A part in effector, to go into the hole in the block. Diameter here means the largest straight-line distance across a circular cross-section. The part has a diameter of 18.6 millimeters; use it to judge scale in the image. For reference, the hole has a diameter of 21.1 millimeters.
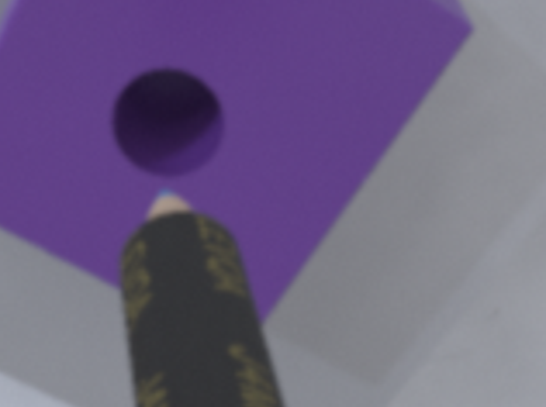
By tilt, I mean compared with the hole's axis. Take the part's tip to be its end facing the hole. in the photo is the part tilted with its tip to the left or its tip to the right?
left
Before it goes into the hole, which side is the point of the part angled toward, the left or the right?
It's angled toward the left.
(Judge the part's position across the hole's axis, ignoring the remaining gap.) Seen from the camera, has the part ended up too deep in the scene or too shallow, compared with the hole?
Too shallow
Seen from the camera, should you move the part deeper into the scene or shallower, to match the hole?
Deeper
